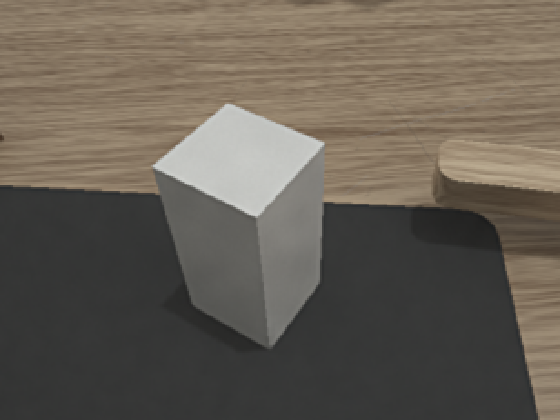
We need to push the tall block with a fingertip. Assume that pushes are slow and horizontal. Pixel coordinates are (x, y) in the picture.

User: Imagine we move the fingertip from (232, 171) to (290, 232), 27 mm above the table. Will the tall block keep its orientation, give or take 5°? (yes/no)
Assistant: no
